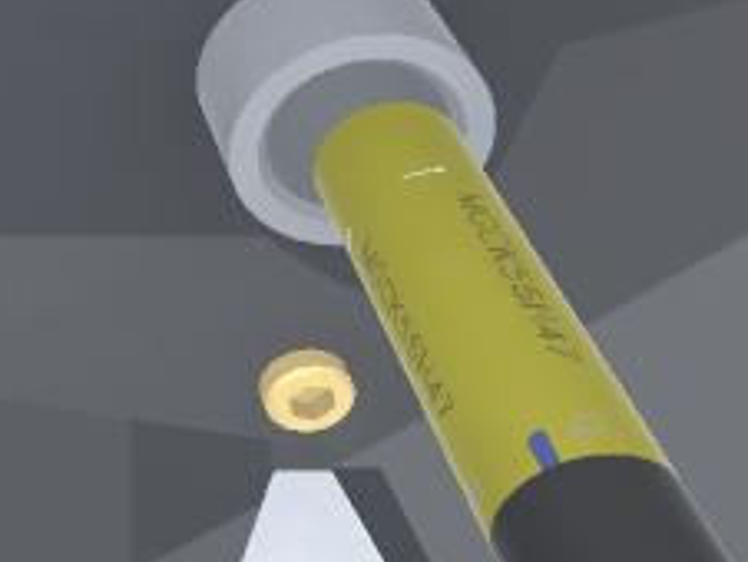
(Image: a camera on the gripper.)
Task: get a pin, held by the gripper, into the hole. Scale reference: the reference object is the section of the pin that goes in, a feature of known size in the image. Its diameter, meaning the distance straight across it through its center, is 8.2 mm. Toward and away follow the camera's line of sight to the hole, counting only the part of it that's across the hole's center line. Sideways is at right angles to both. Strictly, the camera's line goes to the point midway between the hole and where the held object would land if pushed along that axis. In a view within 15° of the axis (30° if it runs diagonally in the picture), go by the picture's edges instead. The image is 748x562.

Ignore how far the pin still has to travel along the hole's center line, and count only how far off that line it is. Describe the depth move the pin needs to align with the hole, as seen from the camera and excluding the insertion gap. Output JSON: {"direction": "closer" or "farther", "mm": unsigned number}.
{"direction": "closer", "mm": 1.8}

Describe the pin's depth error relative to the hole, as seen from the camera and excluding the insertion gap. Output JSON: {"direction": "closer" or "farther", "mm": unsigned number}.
{"direction": "farther", "mm": 1.8}

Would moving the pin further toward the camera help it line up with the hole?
Yes

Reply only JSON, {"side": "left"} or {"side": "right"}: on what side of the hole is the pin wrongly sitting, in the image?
{"side": "right"}

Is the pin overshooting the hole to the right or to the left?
right
